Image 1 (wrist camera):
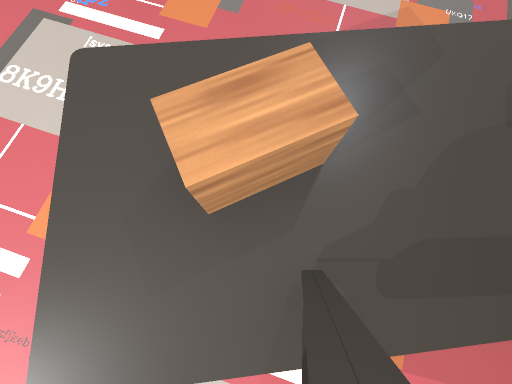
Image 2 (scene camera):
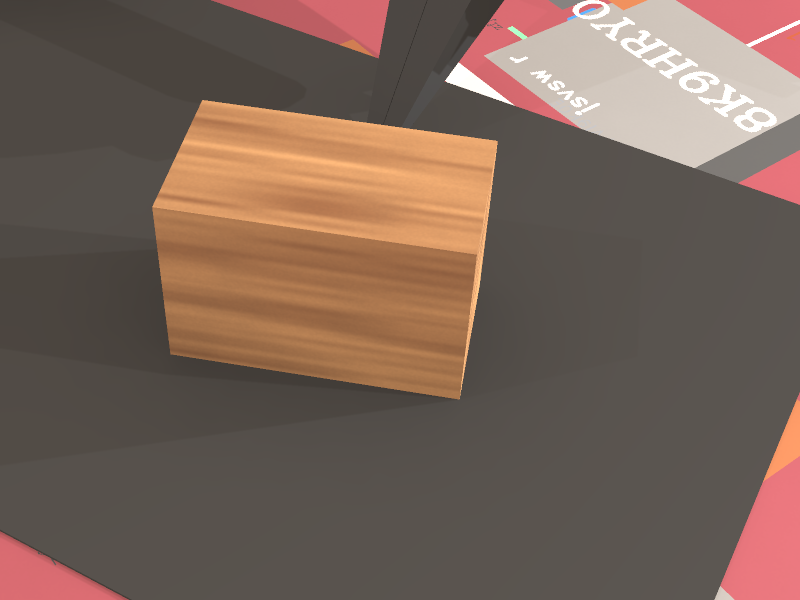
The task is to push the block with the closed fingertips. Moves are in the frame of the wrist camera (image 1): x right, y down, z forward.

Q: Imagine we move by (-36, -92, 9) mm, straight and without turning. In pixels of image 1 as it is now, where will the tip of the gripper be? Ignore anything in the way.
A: (241, 96)

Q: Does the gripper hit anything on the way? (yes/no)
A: yes

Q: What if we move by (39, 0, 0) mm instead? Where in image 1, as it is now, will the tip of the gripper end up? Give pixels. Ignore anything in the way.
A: (387, 272)

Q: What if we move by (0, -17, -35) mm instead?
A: (333, 259)

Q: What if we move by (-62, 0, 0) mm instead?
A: (188, 272)
